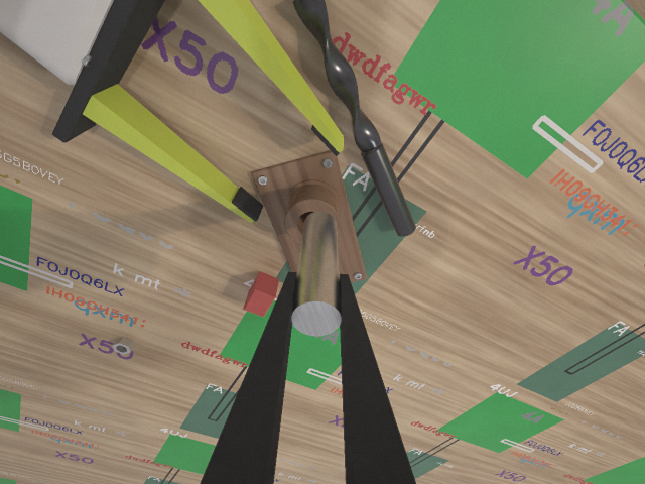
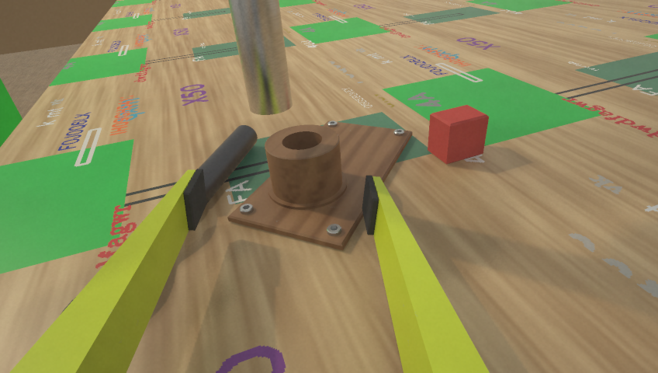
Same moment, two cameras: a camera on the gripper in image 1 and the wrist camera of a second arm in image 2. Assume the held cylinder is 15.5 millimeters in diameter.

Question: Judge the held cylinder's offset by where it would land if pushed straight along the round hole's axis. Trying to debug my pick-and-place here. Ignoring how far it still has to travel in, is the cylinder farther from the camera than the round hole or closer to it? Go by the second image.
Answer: Closer
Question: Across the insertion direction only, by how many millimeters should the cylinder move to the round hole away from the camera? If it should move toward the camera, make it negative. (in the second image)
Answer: +2.2 mm
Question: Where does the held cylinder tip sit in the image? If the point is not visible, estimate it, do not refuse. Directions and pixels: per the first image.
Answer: x=320, y=225
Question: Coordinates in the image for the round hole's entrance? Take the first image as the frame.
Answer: x=311, y=224
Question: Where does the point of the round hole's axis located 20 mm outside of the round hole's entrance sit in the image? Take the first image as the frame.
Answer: x=310, y=245
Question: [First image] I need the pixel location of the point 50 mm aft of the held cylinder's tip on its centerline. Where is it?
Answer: x=317, y=300
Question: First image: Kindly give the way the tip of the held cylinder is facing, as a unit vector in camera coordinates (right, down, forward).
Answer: [0.01, -0.55, 0.84]
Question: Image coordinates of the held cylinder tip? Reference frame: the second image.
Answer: x=271, y=106
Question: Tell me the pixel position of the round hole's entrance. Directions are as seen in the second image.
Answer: x=302, y=140
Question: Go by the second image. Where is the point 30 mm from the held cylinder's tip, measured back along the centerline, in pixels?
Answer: x=256, y=18
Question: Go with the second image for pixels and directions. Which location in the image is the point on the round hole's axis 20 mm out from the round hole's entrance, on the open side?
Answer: x=295, y=90
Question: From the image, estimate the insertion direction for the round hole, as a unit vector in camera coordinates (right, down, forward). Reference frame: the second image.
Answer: [0.07, 0.84, 0.55]
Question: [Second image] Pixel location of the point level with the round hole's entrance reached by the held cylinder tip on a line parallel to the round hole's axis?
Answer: x=277, y=145
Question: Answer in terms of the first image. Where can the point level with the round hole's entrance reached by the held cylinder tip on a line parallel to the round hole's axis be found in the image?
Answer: x=320, y=210
